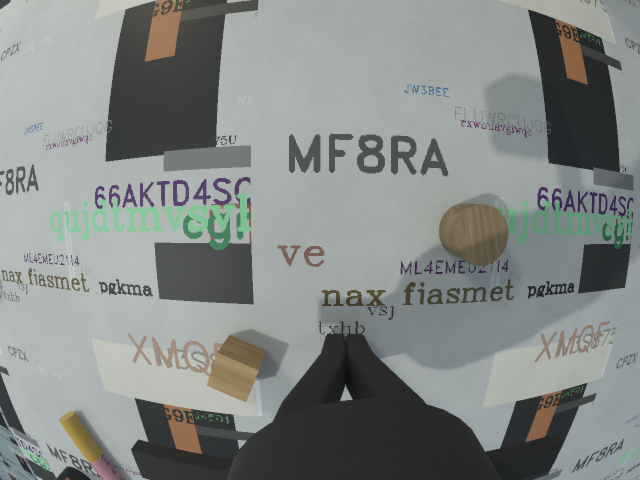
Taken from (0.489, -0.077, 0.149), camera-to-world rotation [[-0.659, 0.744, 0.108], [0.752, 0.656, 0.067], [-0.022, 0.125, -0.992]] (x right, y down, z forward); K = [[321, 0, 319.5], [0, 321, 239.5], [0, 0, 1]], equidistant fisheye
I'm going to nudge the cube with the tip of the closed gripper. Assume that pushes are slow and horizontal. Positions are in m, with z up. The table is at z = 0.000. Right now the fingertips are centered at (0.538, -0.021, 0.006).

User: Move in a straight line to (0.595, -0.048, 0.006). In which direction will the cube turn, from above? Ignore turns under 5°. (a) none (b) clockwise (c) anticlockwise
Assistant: b

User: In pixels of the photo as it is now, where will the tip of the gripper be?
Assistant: (234, 389)

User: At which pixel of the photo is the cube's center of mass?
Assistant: (237, 367)
